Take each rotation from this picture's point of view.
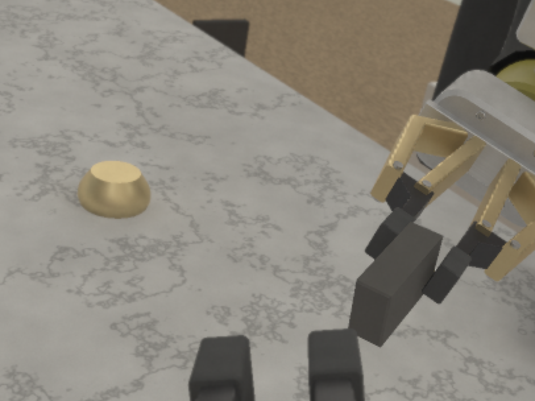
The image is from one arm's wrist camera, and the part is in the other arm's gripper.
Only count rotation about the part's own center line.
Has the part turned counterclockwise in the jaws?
Yes

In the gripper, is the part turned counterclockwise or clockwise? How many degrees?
Counterclockwise, 16°
